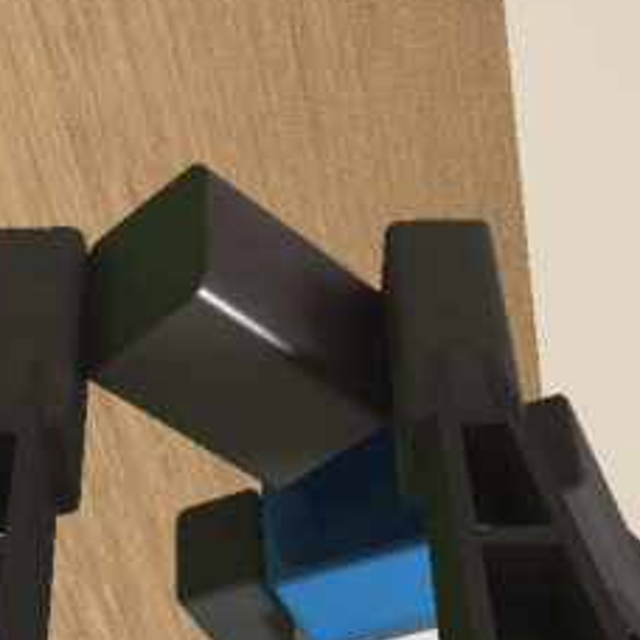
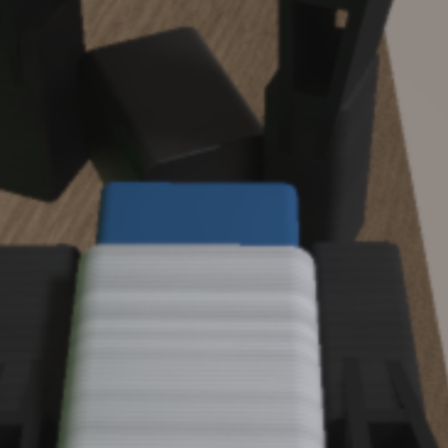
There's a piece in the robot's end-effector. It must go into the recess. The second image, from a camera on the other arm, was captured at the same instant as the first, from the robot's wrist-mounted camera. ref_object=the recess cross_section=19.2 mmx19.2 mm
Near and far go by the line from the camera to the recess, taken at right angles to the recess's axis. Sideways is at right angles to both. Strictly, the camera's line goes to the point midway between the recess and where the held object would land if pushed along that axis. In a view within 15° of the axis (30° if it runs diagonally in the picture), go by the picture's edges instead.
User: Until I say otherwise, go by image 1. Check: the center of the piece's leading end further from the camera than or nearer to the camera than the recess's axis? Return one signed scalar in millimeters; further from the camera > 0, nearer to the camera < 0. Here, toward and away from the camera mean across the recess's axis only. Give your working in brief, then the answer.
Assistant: Image 1: leading end at (326,390), recess at (357,476)
Image 2: leading end at (209,205), recess at (198,255)
Let g be the gap along the axis, d the offset away from image 1's camera, and s the offset to the right in image 1
s ≈ 1.8 mm
In image 1 it looks 9.1 mm out along the axis: 0.66 g + 0.75 d - 0.01 s = 9.1
In image 2 it looks 6.1 mm out along the axis: 0.67 g - 0.71 d - 0.22 s = 6.1
Solving: g = 11.7 mm, d = 1.9 mm
So: 1.9

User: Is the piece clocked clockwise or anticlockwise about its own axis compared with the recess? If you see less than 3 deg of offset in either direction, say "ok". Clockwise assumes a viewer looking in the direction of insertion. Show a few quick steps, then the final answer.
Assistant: Across its leading end, its midline runs from (264,430) to (393,346)
Matched to the recess, that would run from (264,432) to (393,345)
So it's rolled about 1° clockwise
So: ok

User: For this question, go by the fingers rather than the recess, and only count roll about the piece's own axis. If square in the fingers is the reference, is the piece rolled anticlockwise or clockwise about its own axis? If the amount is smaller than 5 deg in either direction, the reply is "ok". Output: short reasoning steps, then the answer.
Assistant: Across its leading end, its midline runs from (264,430) to (393,346)
Square in the fingers, that would run from (264,430) to (393,347)
So it's rolled about 1° anticlockwise
So: ok

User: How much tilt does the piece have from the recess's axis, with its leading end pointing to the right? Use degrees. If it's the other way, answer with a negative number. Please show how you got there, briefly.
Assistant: Leading end at (326,390)
20 mm back along its center line: (182,295)
If it were straight, that would be at (250,259)
The difference has a component of 77.5 px to the left
At about 10.68 px/mm, that's 77.5 / 10.68 = 7.3 mm
Its tail end leans asin(7.3 / 20) = 21° that way, so its leading end points to the right
So: 21
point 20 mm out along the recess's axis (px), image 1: (287,359)
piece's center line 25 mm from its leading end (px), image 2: (142,94)
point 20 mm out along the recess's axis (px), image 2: (201,149)
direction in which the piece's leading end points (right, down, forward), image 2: [0.35, 0.68, -0.64]
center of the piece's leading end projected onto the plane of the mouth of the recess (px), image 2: (208,269)
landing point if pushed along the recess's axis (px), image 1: (365,456)
